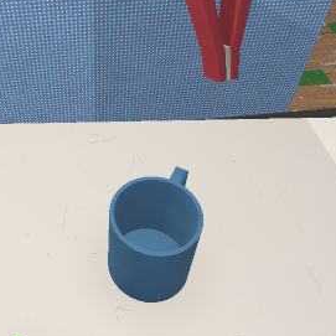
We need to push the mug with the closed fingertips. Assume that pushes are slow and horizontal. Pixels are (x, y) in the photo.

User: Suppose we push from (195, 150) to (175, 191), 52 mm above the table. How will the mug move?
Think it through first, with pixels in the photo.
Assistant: In the photo, it goes mostly down.
The center of mass is at (153, 237). Projected to the push's height, it's at (155, 227).
The push's line passes through the center of mass.
Pushing down, through the center of mass, slides it with almost no turn.
Answer: It slides along with almost no turn.
